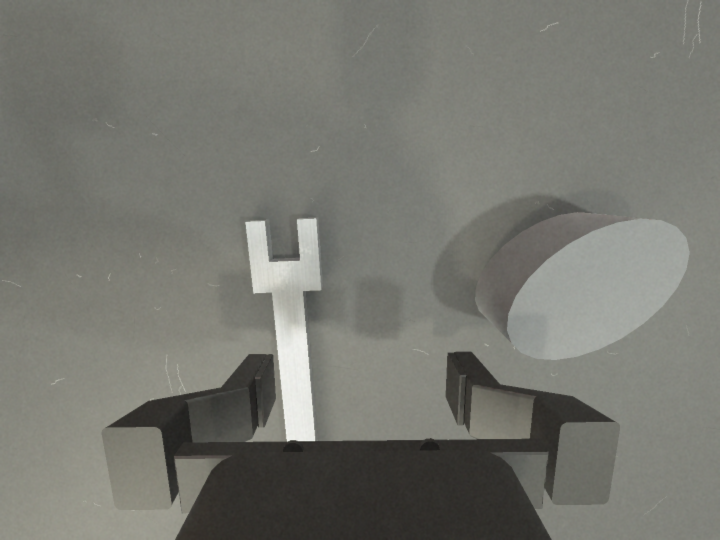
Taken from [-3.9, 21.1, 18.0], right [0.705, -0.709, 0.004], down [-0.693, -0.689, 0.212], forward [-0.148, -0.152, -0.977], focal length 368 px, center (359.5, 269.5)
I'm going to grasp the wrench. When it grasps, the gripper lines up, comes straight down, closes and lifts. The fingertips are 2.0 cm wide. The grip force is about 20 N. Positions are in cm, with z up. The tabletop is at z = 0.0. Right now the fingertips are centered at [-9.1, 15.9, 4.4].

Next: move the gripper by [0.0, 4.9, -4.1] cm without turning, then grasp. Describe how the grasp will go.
It's held firmly, and lifts cleanly.
